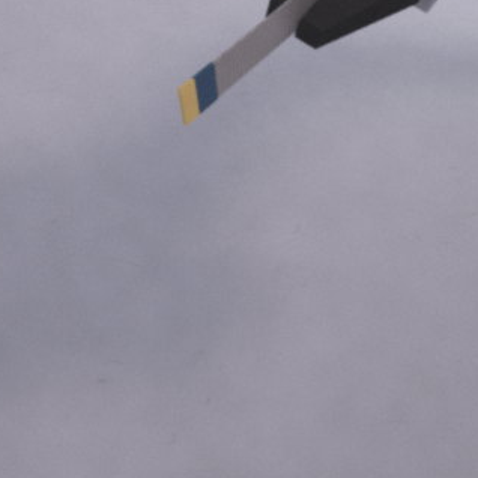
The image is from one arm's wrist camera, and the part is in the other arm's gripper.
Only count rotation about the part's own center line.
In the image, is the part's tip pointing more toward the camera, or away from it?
toward
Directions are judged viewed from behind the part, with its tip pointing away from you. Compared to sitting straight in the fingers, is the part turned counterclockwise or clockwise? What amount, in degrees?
clockwise, 17°
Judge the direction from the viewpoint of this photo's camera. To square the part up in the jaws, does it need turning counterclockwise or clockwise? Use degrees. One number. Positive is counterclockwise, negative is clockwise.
-17
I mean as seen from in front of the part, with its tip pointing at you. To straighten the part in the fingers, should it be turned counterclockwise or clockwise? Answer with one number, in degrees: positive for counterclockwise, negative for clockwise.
-17
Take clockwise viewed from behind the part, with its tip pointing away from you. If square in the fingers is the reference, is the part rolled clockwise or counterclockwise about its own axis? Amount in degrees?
clockwise, 17°
